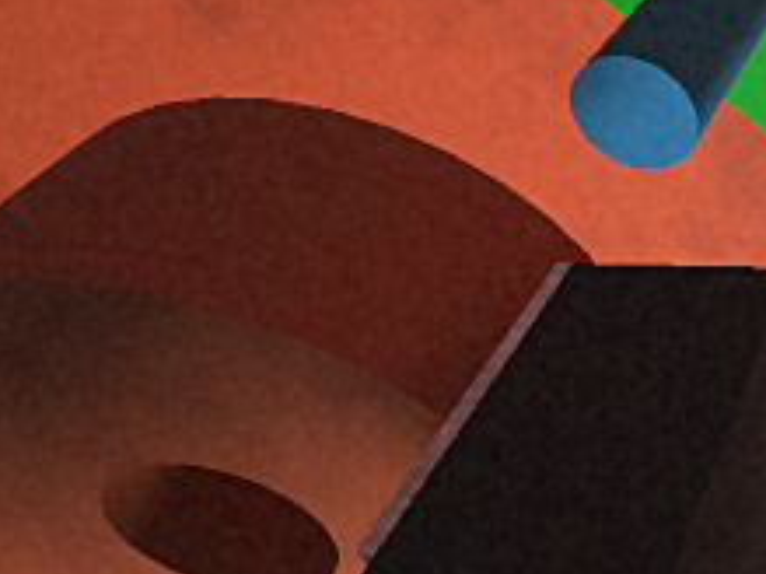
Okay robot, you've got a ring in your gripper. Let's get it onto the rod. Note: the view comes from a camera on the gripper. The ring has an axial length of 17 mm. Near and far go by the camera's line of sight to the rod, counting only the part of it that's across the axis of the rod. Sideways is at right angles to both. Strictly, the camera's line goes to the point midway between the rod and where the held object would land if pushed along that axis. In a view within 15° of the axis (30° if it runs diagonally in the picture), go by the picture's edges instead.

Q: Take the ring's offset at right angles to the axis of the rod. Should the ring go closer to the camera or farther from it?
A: Closer

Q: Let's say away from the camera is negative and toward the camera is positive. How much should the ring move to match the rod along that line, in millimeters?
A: +9 mm

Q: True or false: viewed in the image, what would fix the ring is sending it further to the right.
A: True

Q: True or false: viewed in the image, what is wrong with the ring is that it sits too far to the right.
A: False

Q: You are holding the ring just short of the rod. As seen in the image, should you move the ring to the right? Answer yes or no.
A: Yes

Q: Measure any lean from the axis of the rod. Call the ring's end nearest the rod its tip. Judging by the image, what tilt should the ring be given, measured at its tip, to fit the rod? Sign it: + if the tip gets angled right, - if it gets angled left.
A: 3°

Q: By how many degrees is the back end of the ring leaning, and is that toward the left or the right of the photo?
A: 3°, toward the right.

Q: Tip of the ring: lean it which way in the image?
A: Right
